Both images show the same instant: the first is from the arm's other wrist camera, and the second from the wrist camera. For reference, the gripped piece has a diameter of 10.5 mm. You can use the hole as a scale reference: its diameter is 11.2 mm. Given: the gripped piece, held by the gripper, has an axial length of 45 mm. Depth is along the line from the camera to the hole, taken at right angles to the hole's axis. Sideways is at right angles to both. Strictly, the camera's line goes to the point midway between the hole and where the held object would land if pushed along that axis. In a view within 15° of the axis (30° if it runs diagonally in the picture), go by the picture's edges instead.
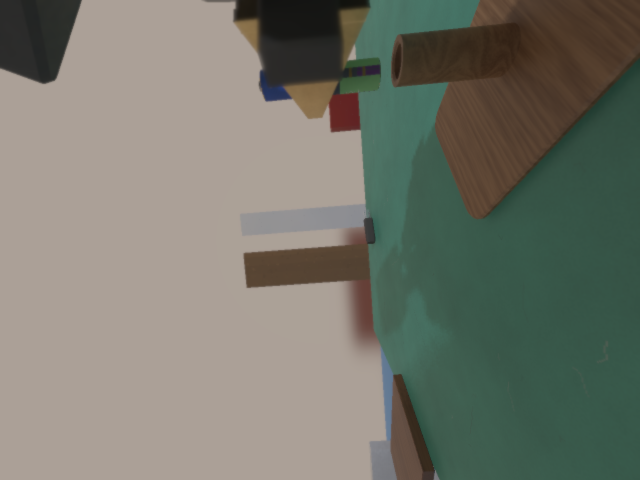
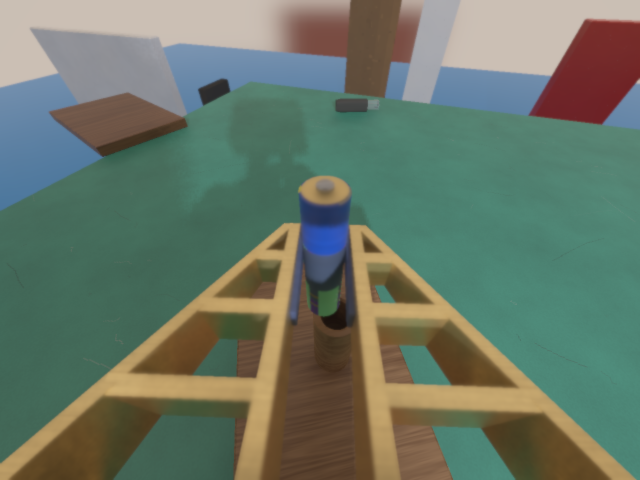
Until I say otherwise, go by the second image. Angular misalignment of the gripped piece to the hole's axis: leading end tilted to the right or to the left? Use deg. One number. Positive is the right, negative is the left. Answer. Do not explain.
0
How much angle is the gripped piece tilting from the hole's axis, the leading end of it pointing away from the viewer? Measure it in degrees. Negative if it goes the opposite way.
0
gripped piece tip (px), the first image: (378, 74)
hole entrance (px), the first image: (396, 62)
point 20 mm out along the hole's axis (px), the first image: (343, 67)
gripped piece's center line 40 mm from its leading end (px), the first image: (273, 85)
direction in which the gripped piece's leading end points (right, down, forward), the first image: [1.00, -0.08, -0.04]
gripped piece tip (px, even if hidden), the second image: (323, 301)
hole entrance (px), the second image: (336, 313)
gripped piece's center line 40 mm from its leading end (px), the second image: (324, 205)
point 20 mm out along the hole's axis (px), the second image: (339, 281)
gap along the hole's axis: 7.5 mm
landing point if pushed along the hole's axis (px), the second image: (323, 312)
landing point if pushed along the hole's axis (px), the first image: (398, 72)
